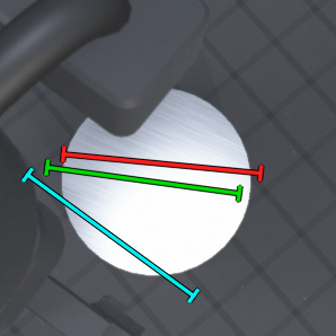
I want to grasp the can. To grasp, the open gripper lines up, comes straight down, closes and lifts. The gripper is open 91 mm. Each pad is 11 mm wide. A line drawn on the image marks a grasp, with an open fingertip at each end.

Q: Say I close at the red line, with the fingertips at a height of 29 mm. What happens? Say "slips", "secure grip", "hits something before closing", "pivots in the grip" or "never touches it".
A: secure grip
